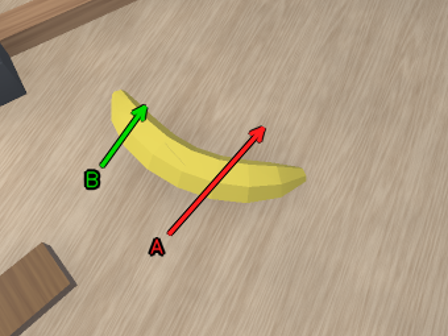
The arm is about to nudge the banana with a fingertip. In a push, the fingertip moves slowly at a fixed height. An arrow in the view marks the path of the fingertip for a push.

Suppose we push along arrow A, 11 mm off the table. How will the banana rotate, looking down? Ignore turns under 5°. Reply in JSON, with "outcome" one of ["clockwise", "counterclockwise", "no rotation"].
{"outcome": "counterclockwise"}
